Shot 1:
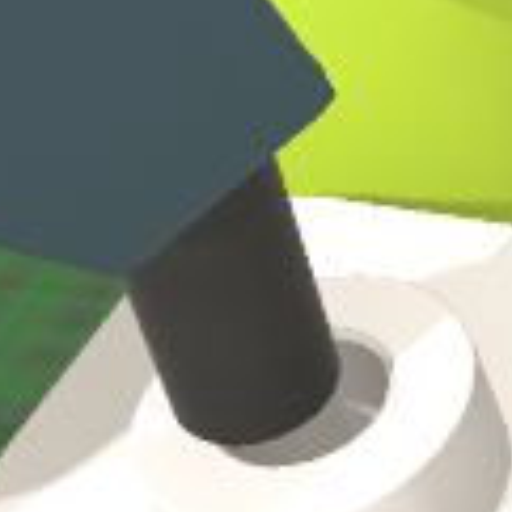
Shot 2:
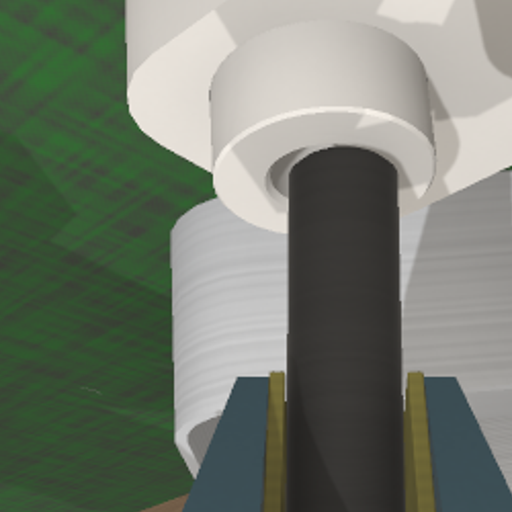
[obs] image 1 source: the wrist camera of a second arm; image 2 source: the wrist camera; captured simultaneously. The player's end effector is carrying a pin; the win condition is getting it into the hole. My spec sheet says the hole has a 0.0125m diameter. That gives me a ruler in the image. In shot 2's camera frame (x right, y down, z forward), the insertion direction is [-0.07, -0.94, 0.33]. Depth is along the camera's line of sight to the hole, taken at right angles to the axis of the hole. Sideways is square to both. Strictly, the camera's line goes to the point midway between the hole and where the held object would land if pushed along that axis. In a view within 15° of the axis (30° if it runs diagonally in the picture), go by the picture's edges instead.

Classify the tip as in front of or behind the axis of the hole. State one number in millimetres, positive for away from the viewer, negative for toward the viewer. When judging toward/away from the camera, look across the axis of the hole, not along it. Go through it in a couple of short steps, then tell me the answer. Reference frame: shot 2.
Shot 2: tip at [343, 171], hole at [325, 179]
Shot 1: tip at [258, 388], hole at [302, 394]
Let g be the gap along the axis, d the offset away from shot 2's camera, and s the offset to the right in shot 2
s ≈ 2.1 mm
In shot 2 it looks -0.8 mm out along the axis: 0.84 g + 0.55 d - 0.01 s = -0.8
In shot 1 it looks -2.6 mm across the axis (right is positive): 0.99 d - 0.11 s = -2.6
Solving: g = 0.6 mm, d = -2.4 mm
Answer: -2.4
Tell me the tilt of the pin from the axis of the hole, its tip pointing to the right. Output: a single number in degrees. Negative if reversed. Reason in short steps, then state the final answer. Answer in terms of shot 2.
Tip at [343, 171]
30 mm back along its center line: [345, 428]
If it were straight, that would be at [364, 422]
The difference has a component of 20.2 px to the left
At about 9.65 px/mm, that's 20.2 / 9.65 = 2.1 mm
Its back end leans asin(2.1 / 30) = 4° that way, so its tip points to the right
Answer: 4
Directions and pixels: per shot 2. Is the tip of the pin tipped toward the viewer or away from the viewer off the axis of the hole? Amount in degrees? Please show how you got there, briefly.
Tip at [343, 171]
30 mm back along its center line: [345, 428]
If it were straight, that would be at [364, 422]
The difference has a component of 6.5 px away from the viewer
At about 3.25 px/mm, that's 6.5 / 3.25 = 2.0 mm
Its back end leans asin(2.0 / 30) = 4° that way, so its tip points toward the viewer
Answer: 4 degrees toward
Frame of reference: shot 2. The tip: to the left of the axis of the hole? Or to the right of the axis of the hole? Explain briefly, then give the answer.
Tip at [343, 171], hole at [325, 179]
Gap along the axis ≈ 0.7 mm
Pushed straight in, it lands at [342, 166]
Its miss has a component of 18.8 px to the right
Scale that way ≈ 8.82 px/mm
Offset = 18.8 / 8.82 = 2.1 mm
Answer: right
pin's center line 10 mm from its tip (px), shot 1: [227, 300]
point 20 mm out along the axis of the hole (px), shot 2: [337, 339]
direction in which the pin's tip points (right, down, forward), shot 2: [0.00, -0.97, 0.26]
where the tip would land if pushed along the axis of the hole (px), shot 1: [261, 394]
